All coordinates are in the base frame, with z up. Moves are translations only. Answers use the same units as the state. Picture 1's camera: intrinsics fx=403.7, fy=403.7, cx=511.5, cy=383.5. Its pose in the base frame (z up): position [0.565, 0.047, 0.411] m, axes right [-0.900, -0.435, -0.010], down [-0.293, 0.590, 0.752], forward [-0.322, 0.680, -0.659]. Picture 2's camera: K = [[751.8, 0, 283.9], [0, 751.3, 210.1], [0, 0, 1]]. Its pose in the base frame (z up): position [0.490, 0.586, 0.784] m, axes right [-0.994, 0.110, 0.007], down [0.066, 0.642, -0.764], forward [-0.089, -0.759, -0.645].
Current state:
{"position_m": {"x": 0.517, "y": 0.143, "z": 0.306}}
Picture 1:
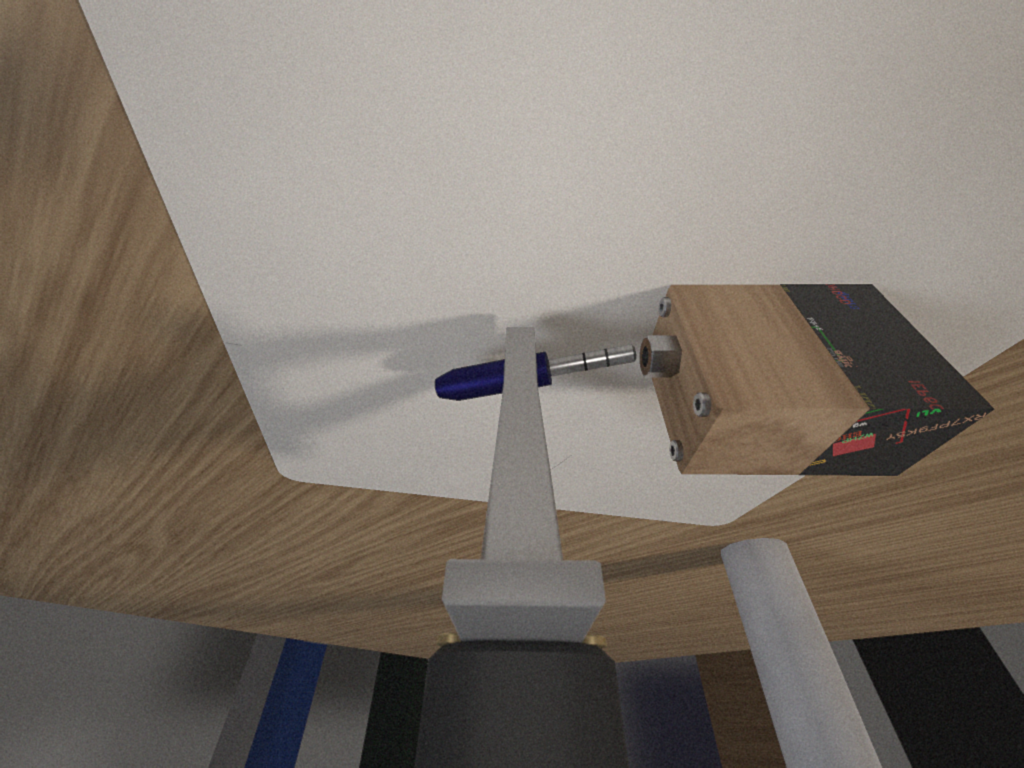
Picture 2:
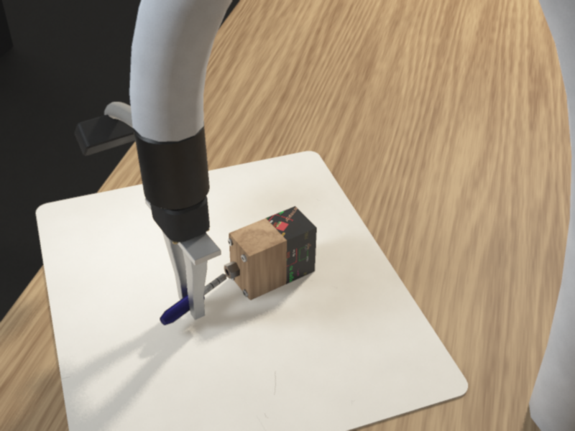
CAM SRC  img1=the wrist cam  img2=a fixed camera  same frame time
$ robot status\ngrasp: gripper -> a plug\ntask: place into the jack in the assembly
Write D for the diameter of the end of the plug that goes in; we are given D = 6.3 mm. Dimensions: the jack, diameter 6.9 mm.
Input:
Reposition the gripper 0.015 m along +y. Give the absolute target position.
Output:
{"x": 0.517, "y": 0.158, "z": 0.306}
